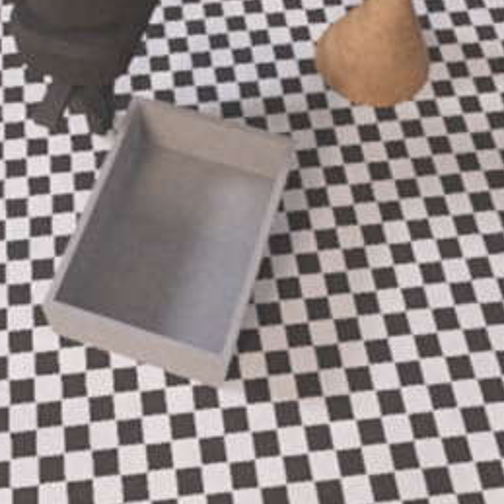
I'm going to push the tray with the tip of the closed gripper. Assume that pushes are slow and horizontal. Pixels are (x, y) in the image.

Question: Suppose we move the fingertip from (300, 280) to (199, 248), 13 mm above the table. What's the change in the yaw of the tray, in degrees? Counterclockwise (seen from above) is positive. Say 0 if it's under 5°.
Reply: 0
